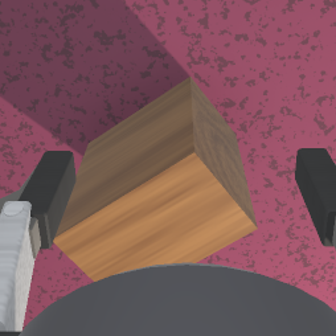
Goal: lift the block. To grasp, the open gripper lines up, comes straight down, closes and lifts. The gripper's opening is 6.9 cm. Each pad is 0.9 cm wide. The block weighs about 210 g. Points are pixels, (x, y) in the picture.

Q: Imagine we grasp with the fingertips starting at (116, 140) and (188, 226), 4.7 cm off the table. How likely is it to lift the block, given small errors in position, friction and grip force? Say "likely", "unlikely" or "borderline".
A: likely
